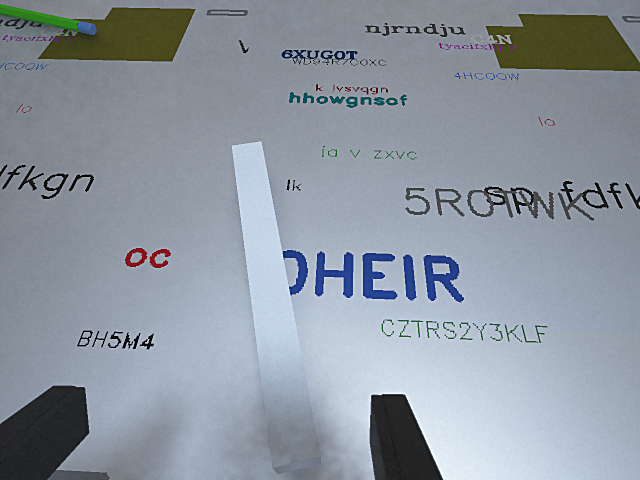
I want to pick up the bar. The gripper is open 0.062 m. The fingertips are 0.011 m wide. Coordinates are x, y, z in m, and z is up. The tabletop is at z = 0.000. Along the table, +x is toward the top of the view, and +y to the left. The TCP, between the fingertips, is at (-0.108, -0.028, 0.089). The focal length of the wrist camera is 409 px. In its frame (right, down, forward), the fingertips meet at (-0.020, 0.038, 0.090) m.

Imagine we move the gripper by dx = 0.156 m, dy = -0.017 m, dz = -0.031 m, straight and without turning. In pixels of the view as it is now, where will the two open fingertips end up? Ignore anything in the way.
(253, 95) and (377, 96)

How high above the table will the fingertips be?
0.058 m

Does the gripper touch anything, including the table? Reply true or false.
false

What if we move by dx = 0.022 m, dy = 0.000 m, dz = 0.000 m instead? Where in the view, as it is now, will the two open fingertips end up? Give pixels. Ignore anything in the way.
(116, 318) and (363, 323)

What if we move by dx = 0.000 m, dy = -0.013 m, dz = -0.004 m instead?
(154, 413) and (426, 421)

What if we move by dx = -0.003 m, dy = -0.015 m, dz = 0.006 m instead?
(143, 420) and (450, 428)

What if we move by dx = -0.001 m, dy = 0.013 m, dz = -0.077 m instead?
(149, 459) and (314, 464)

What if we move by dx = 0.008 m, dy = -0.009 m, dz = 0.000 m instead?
(140, 372) and (408, 379)
